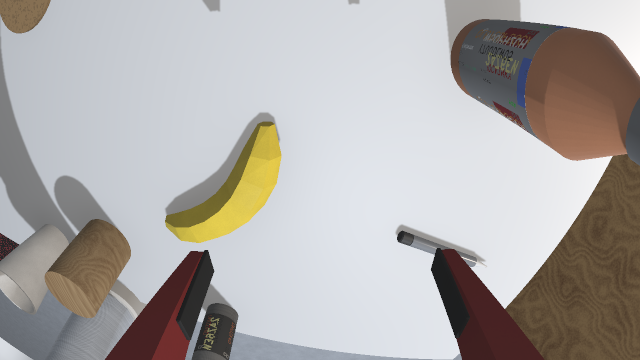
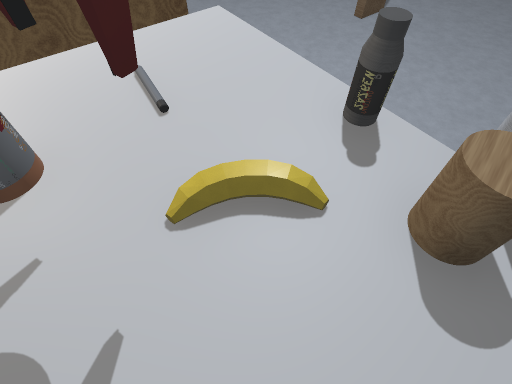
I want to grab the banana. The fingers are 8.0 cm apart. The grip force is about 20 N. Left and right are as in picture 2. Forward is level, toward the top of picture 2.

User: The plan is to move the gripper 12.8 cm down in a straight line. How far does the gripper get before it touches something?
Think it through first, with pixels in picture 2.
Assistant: Path of the gripper's tip: [71, 47] to [142, 189]
Height above the table: 13.6 cm to 0.9 cm
After 11.7 cm, a finger hits the banana at [181, 203].
Answer: About 11.7 cm
